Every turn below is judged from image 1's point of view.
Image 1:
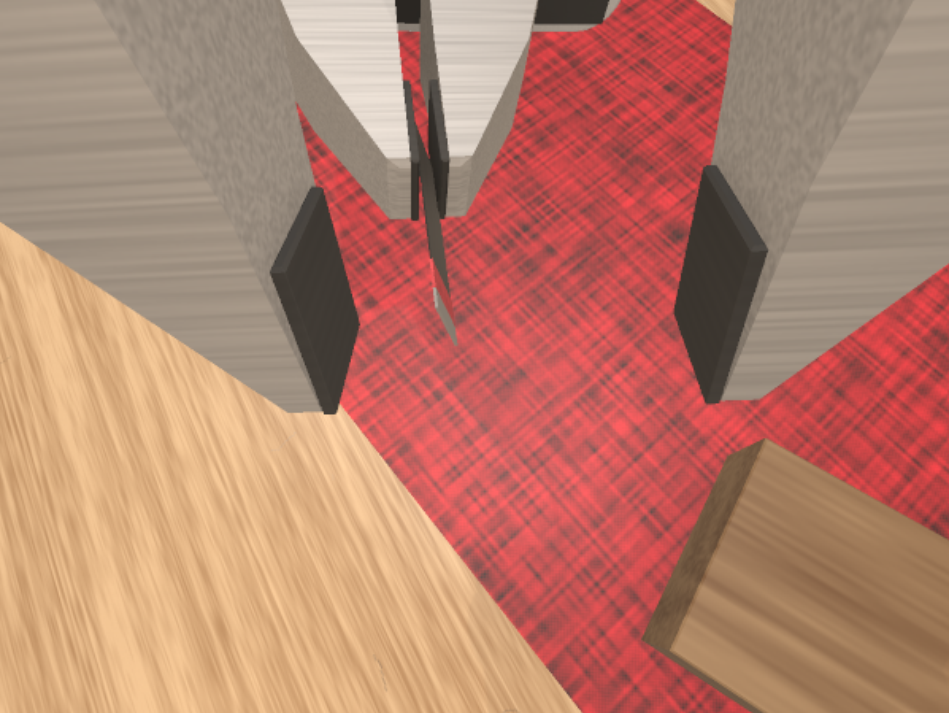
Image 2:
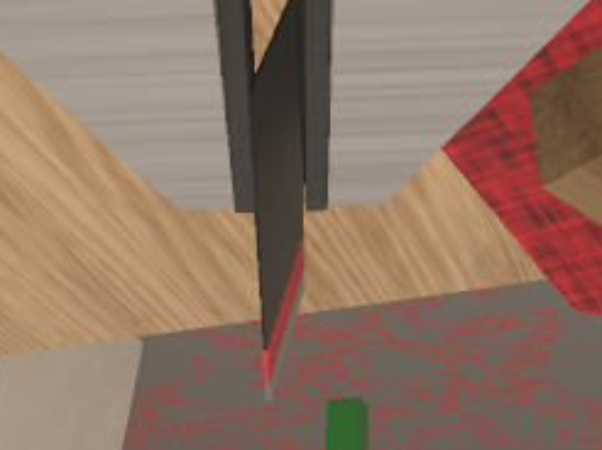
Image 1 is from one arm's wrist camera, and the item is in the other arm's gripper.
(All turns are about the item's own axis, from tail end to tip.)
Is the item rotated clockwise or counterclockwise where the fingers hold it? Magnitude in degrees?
Counterclockwise, 16°

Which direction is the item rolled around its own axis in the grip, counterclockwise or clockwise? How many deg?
Counterclockwise, 16°
